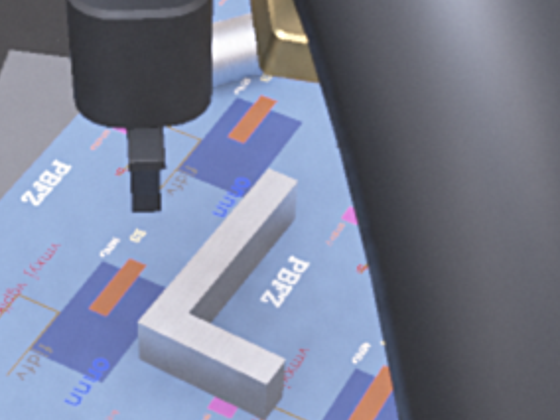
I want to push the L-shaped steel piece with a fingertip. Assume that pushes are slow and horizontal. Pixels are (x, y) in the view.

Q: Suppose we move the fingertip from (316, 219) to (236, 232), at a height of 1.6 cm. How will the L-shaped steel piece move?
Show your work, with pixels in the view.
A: In the view, it goes mostly left.
The center of mass is at (222, 297).
The push's line passes above the center of mass.
Pushing left, above the center of mass, turns it counterclockwise.
Answer: It slides, and turns counterclockwise by about 20° (seen from above).
